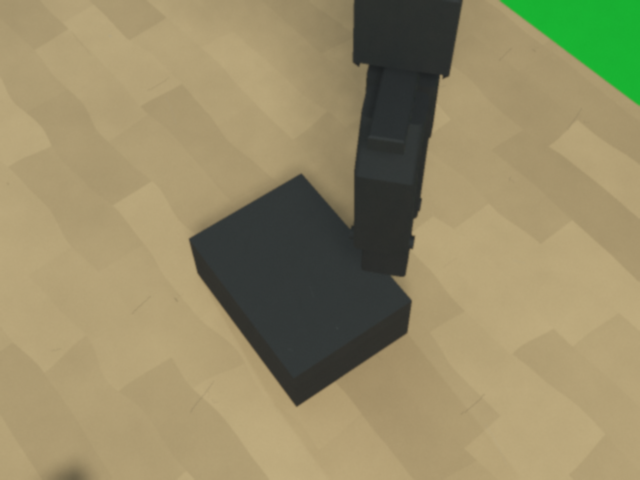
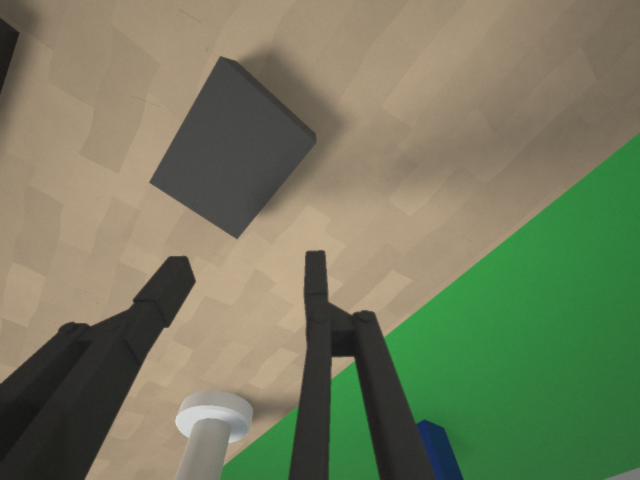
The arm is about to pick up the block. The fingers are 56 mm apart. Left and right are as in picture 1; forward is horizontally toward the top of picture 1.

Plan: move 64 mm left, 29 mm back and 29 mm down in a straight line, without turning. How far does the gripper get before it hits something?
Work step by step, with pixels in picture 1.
Path of the gripper's tip: (398, 192) to (238, 294)
Height above the table: 79 mm to 50 mm
Nothing is in the way.
Answer: All the way
